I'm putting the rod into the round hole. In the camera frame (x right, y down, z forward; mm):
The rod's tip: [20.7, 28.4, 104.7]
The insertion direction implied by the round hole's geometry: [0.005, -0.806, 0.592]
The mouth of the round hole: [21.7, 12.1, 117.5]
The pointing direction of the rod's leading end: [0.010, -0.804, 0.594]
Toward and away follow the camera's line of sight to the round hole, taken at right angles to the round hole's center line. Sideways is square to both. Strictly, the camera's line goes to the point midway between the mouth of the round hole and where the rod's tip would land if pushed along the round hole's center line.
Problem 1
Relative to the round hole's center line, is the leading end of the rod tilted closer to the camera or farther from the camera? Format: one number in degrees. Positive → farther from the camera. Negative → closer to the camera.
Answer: 0
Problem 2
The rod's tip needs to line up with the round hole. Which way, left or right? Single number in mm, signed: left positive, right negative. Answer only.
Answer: -0.8
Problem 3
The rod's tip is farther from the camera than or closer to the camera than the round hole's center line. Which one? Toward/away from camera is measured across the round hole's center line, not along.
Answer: closer
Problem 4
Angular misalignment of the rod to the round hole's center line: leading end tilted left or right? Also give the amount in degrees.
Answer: 0°
